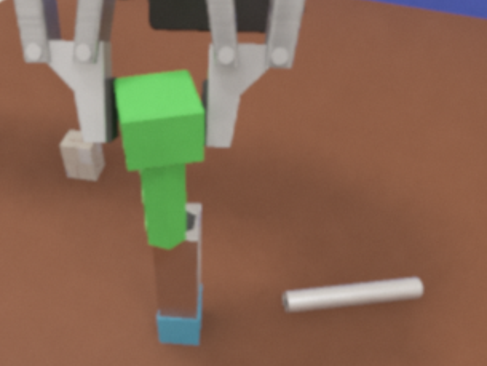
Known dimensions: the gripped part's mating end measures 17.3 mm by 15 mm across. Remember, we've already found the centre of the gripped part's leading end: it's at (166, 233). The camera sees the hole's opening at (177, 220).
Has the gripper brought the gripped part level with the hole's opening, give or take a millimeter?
No
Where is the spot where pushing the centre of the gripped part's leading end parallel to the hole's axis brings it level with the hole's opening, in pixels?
(166, 246)
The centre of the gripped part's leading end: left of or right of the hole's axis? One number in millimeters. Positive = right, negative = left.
-4.9
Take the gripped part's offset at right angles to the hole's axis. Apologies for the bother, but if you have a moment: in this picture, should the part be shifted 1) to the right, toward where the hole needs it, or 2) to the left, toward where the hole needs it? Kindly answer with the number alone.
1
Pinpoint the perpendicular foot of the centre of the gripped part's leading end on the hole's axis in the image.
(176, 206)
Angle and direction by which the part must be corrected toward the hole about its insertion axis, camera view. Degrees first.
16° clockwise
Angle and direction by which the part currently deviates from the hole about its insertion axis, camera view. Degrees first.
16° counterclockwise
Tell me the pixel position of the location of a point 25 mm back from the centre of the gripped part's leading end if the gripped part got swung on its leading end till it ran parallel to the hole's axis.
(162, 185)
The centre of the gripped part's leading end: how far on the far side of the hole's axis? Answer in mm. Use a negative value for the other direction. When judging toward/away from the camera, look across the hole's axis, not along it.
-15.2
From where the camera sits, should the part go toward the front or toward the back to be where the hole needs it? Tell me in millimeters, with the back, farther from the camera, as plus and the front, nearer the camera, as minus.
+15.2 mm
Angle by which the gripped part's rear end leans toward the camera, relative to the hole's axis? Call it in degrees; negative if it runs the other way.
0
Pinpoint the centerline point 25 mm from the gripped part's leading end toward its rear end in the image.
(162, 185)
